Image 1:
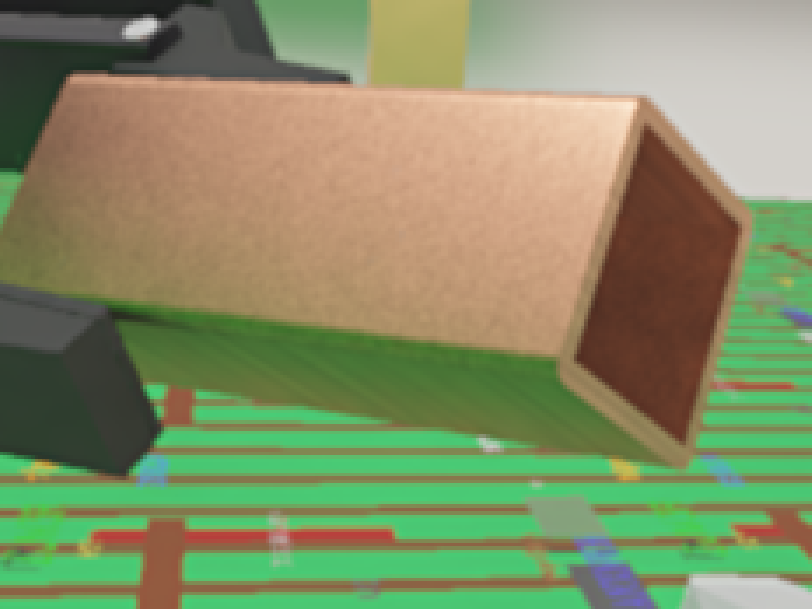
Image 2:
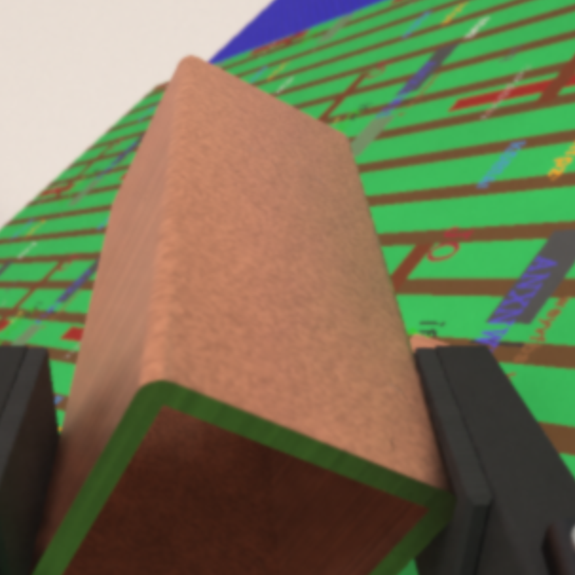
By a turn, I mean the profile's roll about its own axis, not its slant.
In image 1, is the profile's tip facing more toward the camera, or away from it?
Toward
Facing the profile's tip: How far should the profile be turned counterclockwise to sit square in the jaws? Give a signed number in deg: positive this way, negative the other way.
-27
